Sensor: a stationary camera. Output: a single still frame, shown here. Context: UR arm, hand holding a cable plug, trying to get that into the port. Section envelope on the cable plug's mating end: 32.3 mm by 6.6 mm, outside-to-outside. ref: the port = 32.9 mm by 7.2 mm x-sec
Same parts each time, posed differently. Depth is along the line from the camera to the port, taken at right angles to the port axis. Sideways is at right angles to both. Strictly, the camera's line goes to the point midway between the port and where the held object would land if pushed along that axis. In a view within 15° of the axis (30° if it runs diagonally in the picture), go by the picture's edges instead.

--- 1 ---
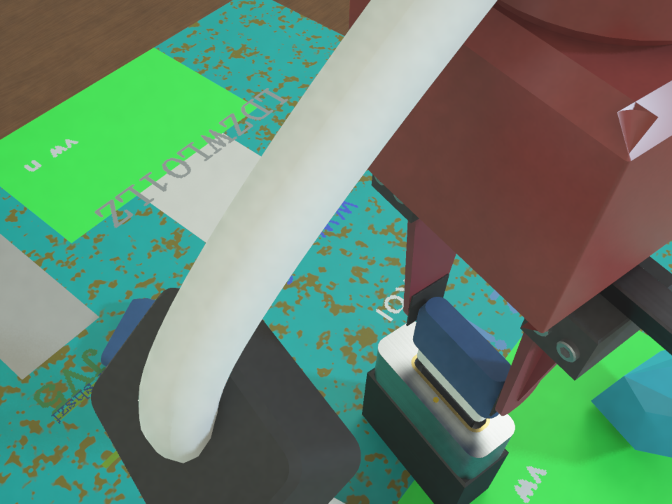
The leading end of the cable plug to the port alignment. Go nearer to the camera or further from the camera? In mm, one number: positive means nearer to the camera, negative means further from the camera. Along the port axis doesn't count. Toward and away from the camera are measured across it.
0
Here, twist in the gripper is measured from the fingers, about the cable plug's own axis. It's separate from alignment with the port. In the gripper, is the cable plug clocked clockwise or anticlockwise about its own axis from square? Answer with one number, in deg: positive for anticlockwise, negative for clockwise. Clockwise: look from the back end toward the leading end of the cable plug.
0
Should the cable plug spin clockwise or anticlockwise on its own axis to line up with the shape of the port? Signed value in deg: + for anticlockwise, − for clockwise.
0
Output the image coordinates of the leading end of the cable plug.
[451, 383]
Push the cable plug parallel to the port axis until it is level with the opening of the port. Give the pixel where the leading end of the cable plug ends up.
[449, 390]
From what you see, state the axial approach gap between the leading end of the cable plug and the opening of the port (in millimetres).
5 mm

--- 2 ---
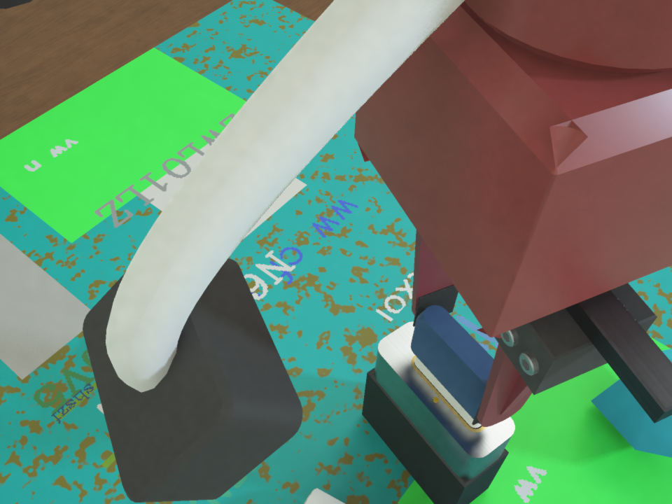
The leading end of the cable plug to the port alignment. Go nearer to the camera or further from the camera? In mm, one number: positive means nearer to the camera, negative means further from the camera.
0
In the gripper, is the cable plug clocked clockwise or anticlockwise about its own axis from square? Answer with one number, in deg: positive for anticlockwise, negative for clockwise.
12
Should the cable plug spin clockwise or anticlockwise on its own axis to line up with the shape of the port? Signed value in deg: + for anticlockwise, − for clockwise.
0
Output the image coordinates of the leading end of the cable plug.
[448, 390]
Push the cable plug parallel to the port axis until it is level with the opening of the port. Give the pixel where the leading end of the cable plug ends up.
[448, 390]
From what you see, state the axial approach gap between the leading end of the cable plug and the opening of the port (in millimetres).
0 mm

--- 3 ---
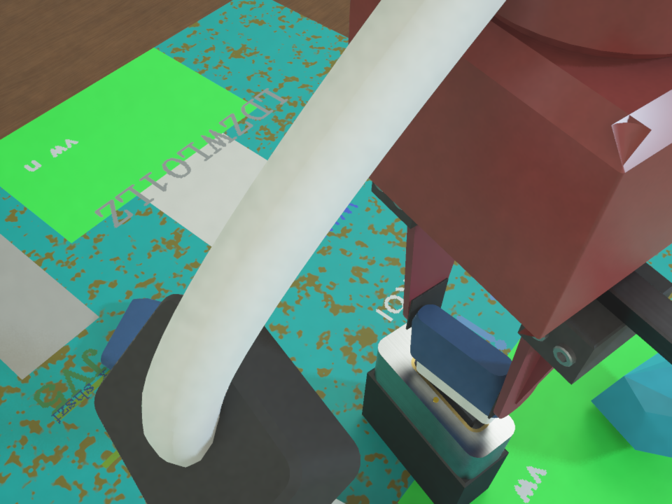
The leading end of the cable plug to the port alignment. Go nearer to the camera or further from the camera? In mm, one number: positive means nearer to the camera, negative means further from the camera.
-1
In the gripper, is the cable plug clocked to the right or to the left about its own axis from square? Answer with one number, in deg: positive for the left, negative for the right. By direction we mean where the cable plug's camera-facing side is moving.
-7
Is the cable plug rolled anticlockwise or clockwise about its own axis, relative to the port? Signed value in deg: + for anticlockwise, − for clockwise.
7
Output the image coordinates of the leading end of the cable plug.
[455, 391]
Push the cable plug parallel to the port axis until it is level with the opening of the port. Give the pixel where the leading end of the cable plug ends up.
[453, 394]
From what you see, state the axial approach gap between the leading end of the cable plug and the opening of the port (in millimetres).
3 mm

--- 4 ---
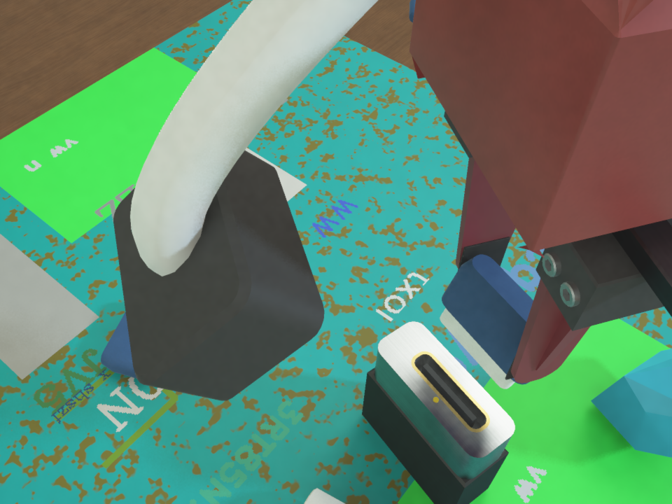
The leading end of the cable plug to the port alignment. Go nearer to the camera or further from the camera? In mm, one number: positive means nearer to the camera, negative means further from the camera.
8
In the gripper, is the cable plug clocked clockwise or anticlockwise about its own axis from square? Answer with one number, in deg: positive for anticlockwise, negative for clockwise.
21
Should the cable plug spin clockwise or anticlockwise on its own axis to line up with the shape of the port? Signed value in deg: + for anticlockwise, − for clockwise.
-2
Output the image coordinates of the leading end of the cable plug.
[475, 349]
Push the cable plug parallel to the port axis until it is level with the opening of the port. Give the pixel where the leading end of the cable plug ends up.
[465, 376]
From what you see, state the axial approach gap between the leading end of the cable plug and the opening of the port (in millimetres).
19 mm

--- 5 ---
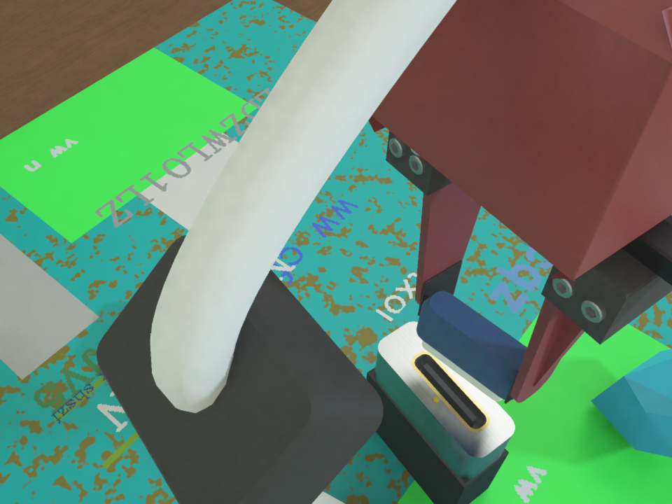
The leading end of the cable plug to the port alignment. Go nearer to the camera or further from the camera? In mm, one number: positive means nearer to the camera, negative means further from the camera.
3
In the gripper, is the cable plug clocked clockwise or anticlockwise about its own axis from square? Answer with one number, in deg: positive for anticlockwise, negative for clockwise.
13
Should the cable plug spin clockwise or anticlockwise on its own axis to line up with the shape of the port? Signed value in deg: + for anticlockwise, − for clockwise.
-14
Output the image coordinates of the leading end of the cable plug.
[463, 367]
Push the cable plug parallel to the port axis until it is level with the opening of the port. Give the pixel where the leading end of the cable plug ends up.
[456, 385]
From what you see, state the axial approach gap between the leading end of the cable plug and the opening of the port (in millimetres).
13 mm

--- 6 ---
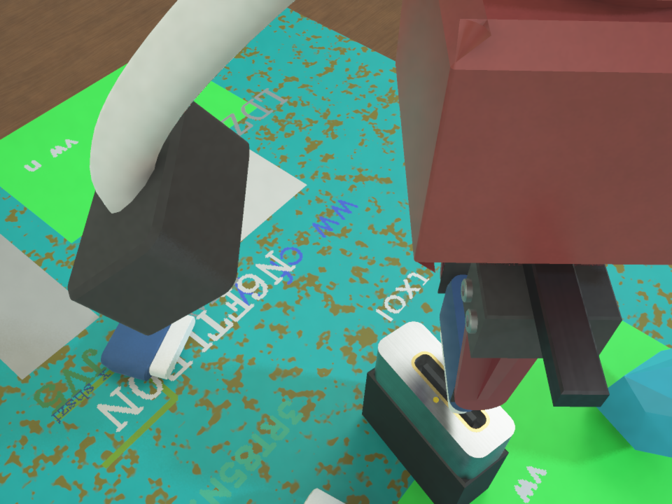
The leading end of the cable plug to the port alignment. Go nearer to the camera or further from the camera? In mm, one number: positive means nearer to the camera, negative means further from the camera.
2
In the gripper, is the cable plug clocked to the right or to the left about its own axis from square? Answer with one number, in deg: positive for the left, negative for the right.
0
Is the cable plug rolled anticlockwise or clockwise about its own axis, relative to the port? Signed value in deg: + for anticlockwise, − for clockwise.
-36
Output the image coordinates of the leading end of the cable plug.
[453, 369]
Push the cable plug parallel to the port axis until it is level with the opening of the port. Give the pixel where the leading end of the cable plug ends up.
[449, 383]
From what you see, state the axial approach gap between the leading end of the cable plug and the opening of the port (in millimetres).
10 mm

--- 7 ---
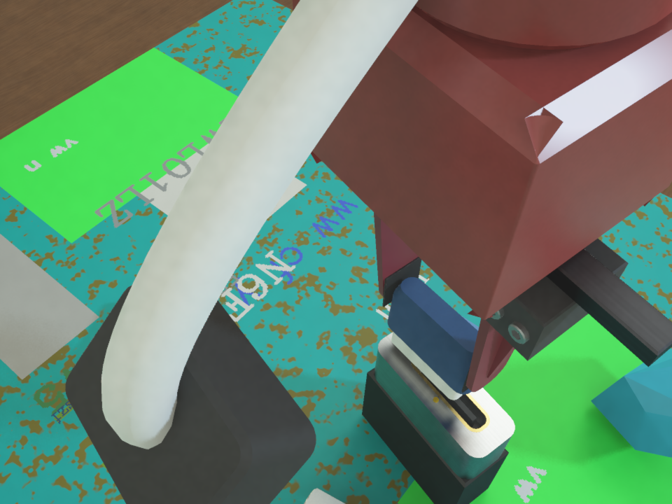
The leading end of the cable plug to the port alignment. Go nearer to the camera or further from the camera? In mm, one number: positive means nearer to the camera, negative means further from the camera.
5
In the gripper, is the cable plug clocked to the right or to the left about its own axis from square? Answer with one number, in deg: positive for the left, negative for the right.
-2
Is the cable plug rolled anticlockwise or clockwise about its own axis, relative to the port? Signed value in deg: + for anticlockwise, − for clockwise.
3
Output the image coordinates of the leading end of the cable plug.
[426, 365]
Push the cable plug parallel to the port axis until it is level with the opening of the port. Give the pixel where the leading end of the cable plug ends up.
[425, 369]
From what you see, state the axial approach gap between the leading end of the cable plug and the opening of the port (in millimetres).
3 mm

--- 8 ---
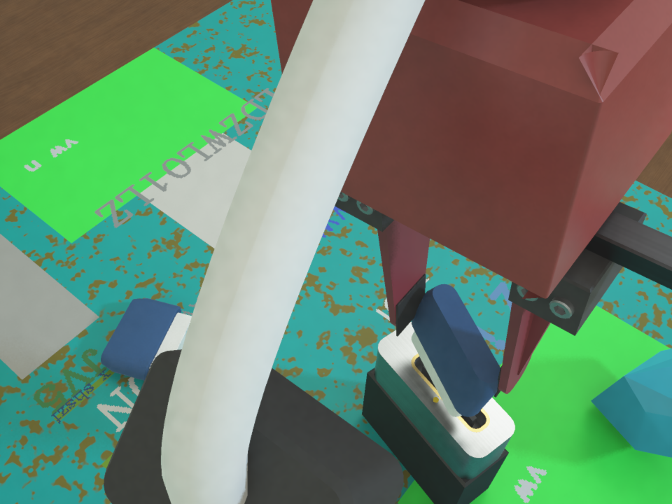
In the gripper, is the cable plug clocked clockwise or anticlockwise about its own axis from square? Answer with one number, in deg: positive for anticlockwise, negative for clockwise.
-27
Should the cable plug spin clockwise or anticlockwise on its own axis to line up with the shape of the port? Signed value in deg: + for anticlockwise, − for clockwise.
13
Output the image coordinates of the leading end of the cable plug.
[437, 373]
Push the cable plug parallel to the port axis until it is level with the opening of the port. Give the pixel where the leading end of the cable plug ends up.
[434, 384]
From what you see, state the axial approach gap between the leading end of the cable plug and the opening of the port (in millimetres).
9 mm
